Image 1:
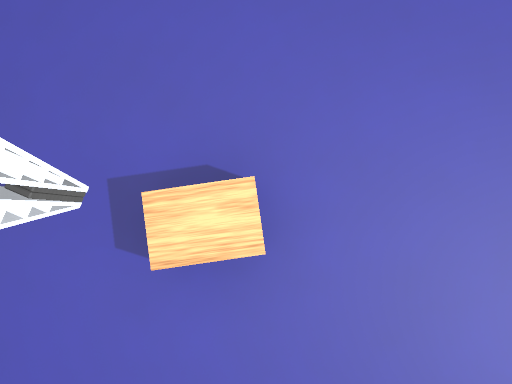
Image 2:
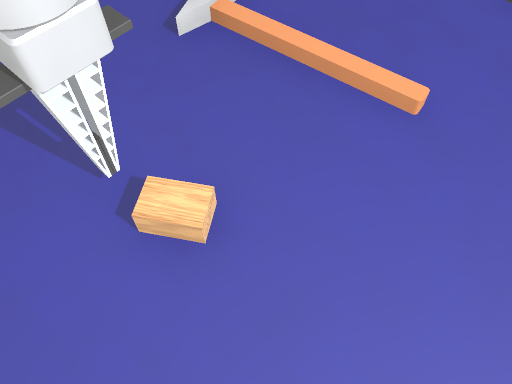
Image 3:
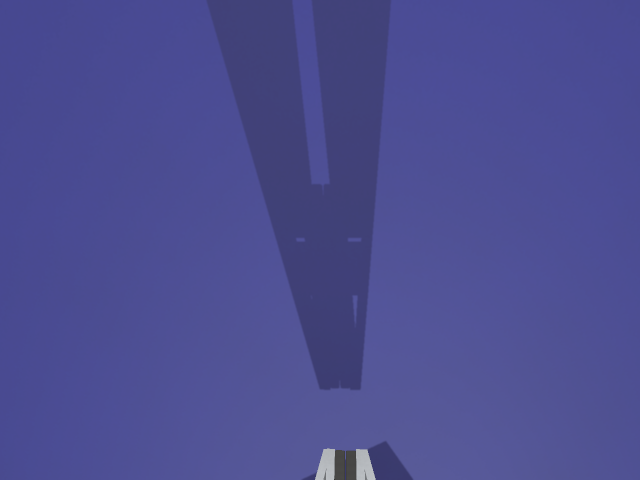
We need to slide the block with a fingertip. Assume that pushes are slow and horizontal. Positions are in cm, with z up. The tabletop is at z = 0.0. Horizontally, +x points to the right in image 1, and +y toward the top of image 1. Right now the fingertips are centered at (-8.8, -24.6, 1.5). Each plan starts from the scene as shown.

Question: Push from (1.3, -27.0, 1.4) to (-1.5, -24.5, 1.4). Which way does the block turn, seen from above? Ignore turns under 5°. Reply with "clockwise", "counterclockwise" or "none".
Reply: counterclockwise

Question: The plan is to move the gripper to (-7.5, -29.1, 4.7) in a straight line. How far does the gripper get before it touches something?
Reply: All the way

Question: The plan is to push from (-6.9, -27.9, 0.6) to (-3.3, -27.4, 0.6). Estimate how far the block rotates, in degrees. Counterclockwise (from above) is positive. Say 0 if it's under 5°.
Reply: 22

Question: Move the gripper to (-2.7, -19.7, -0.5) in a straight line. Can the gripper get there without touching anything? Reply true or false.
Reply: false

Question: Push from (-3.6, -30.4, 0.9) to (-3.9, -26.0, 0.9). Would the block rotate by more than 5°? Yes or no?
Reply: Yes

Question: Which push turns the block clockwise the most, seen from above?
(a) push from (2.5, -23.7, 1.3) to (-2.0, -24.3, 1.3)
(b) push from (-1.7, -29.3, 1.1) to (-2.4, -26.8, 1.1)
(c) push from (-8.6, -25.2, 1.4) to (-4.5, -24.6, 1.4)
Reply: (c)
